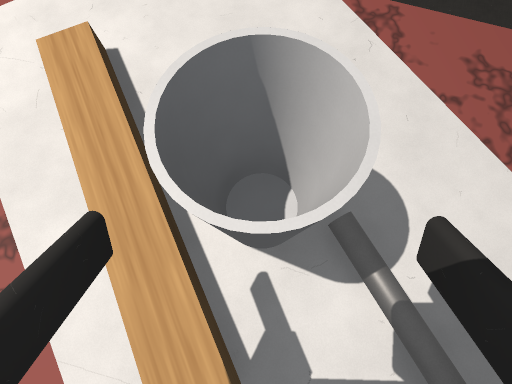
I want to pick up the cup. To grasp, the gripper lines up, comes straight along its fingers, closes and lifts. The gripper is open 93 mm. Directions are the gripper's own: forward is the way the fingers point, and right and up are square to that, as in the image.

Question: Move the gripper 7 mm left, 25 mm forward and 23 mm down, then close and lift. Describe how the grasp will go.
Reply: A finger catches its edge, and pushes it aside.

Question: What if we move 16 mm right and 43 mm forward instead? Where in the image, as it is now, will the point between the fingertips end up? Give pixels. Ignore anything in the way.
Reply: [301, 180]

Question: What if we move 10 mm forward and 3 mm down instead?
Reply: [263, 228]

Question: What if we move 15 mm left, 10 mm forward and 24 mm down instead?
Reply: [220, 275]

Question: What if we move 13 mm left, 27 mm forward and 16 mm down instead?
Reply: [232, 231]

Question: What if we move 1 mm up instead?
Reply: [263, 233]

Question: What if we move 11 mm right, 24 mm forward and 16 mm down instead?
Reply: [291, 237]

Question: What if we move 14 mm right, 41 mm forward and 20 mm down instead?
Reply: [293, 221]

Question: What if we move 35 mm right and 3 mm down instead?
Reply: [380, 247]
